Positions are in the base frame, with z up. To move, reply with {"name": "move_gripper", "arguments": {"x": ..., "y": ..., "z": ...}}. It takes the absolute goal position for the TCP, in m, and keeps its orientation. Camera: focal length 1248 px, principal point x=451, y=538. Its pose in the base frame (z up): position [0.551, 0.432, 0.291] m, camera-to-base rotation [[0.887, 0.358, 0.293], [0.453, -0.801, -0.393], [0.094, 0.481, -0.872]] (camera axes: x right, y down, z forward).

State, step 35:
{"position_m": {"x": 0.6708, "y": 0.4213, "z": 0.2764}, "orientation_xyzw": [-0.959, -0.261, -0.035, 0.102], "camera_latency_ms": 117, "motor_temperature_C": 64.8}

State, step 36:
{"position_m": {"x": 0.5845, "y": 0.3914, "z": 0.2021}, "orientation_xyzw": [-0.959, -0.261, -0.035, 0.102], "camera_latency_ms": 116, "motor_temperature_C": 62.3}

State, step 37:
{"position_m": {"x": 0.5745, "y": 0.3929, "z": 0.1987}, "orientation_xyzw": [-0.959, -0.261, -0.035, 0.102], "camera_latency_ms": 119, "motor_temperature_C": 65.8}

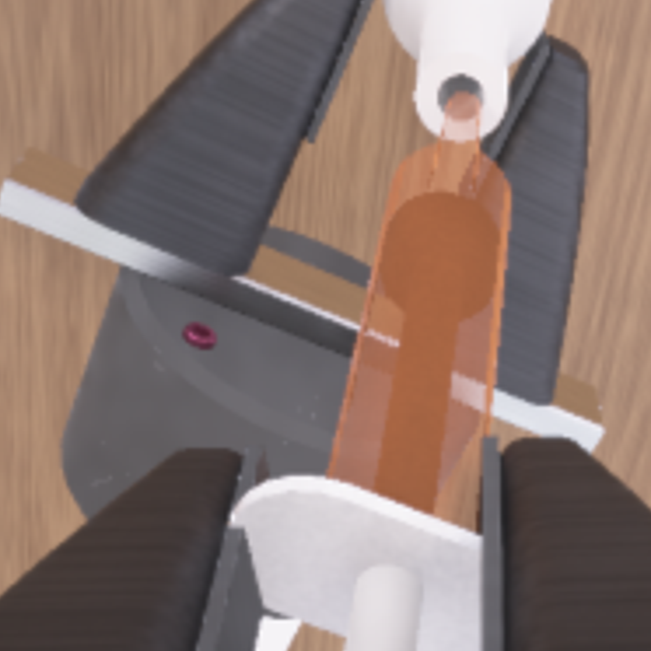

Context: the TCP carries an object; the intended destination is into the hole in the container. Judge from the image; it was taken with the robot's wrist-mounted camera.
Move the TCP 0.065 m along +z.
{"name": "move_gripper", "arguments": {"x": 0.5745, "y": 0.3929, "z": 0.2637}}
